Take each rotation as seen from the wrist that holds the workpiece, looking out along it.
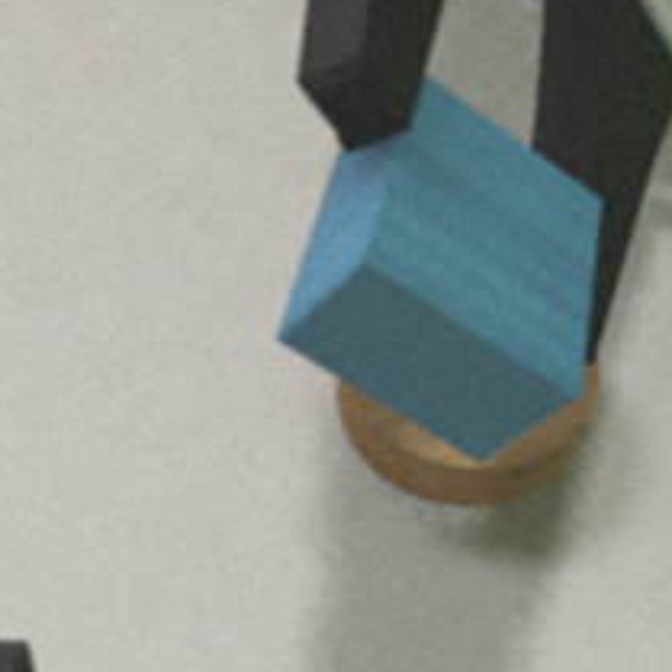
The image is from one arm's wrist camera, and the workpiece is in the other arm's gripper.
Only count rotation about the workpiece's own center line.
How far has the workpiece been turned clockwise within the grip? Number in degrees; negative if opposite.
20
